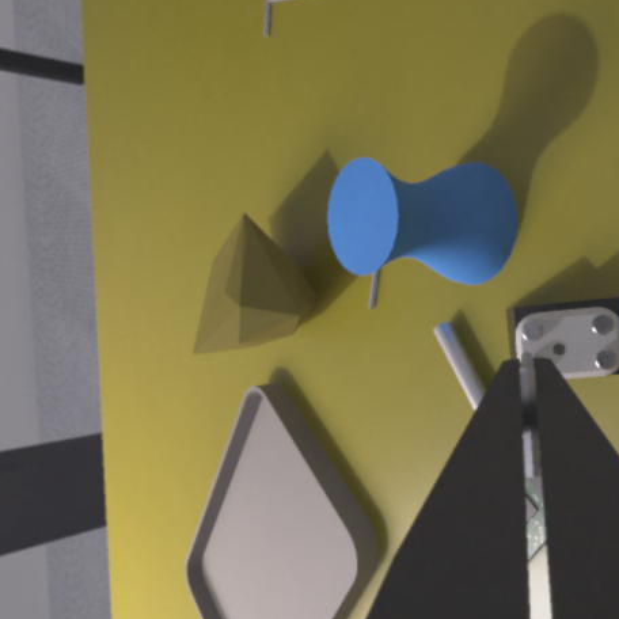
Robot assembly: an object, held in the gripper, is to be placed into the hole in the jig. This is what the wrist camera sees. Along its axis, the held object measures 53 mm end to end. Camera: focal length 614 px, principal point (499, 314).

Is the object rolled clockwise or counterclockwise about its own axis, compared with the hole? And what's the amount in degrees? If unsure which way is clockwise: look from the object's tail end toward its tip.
Can't tell exactly from this view: probably between 24° clockwise and 7° counterclockwise. I'd look again from closer, or from another side.
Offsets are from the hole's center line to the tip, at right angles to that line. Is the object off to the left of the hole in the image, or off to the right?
It's off to the left.
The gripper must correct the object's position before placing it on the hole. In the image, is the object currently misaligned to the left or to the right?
To the left
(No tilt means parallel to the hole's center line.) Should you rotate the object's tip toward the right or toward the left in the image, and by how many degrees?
Toward the right, 6°
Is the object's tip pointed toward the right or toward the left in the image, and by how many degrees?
Toward the left, 6°
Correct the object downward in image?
No
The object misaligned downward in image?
Yes
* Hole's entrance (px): (558, 349)
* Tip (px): (526, 356)
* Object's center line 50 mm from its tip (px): (527, 375)
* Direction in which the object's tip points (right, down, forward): [0.04, 0.00, 1.00]
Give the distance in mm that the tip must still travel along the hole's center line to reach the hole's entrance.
Can't tell exactly when looking along the axis: roughly 12 to 31 mm. A look from the side would settle it.
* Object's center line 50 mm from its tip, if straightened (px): (497, 379)
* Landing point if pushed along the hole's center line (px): (532, 352)
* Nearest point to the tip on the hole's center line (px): (555, 354)
